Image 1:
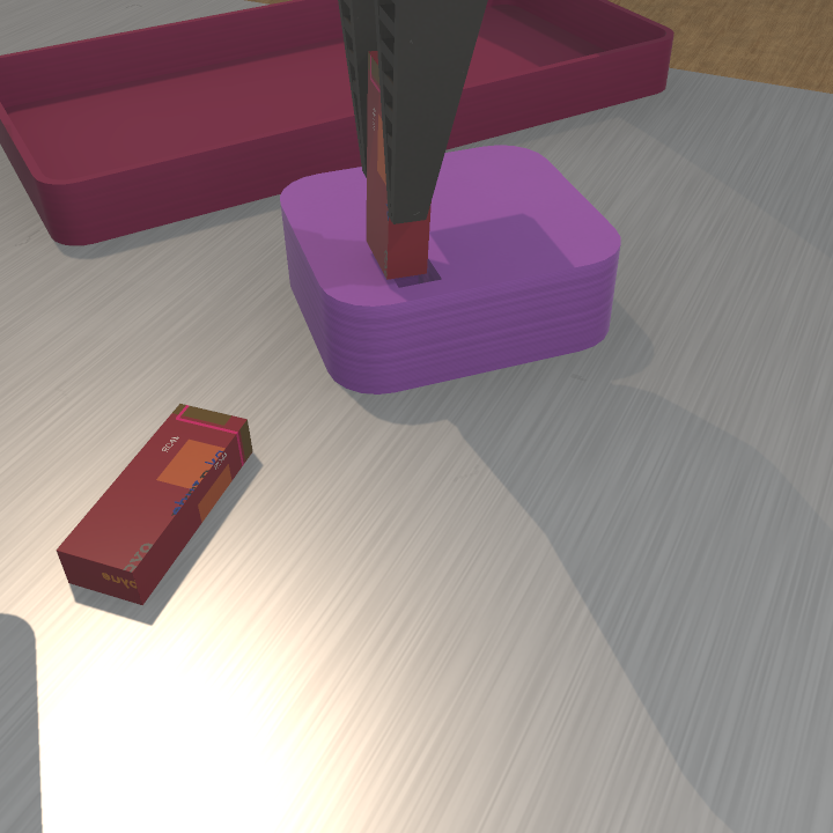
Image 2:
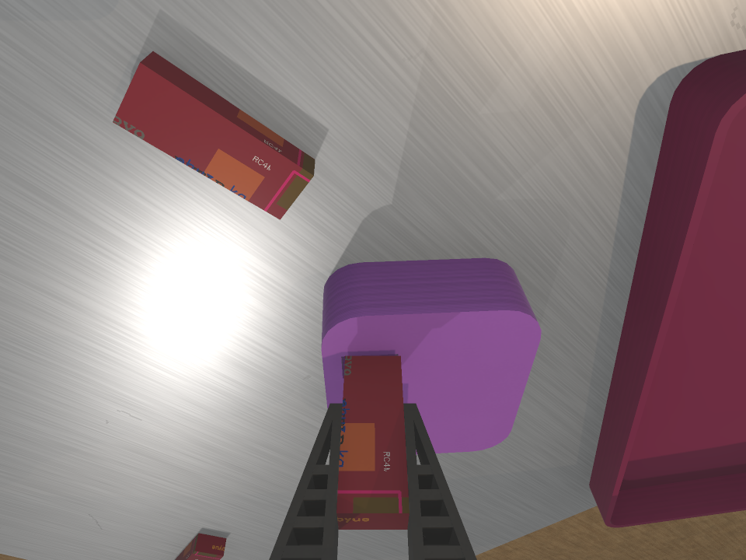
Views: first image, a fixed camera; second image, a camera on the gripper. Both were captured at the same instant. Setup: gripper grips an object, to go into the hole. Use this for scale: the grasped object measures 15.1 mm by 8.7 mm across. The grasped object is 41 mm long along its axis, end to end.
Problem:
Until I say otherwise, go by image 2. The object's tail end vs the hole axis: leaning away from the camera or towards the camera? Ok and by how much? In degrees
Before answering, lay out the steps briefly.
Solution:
If it were straight, the object would be seen about 50° from end-on
It's seen about 52° from end-on
Its tail end leans 52 - 50 = 2° away from the camera, so its tip points towards the camera
=> away, 2 degrees
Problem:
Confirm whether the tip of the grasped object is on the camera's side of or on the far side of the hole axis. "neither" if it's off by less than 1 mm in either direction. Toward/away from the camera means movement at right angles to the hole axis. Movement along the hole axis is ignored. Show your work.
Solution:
Image 2: tip at (373, 365), hole at (369, 366)
Image 1: tip at (395, 256), hole at (408, 264)
Let g be the gap along the axis, d the offset away from image 2's camera, and s the offset to the right in image 2
s ≈ 0.9 mm
In image 2 it looks -0.1 mm out along the axis: 0.76 g + 0.65 d = -0.1
In image 1 it looks -2.7 mm across the axis (right is positive): 0.94 d - 0.34 s = -2.7
Solving: g = 2.0 mm, d = -2.5 mm
=> camera's side
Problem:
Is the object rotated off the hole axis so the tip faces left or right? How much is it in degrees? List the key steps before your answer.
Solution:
Tip at (373, 365)
30 mm back along its center line: (373, 470)
If it were straight, that would be at (380, 467)
The difference has a component of 7.8 px left
At about 4.35 px/mm, that's 7.8 / 4.35 = 1.8 mm
Its tail end leans asin(1.8 / 30) = 3° that way, so its tip points right
=> right, 3 degrees
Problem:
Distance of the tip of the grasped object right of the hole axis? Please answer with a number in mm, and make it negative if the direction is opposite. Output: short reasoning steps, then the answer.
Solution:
Tip at (373, 365), hole at (369, 366)
Gap along the axis ≈ 1.9 mm
Pushed straight in, it lands at (372, 360)
Its miss has a component of 3.1 px right
Scale that way ≈ 3.54 px/mm
Offset = 3.1 / 3.54 = 0.9 mm
=> 0.9
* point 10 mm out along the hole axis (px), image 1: (407, 222)
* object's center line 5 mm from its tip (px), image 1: (396, 236)
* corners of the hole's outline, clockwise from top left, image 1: (376, 250), (417, 242), (442, 279), (398, 287)
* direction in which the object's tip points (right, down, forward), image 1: [-0.04, 0.73, 0.68]
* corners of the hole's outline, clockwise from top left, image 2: (341, 356), (398, 354), (397, 375), (342, 378)
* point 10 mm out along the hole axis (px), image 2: (371, 395)
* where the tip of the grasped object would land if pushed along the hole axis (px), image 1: (396, 264)
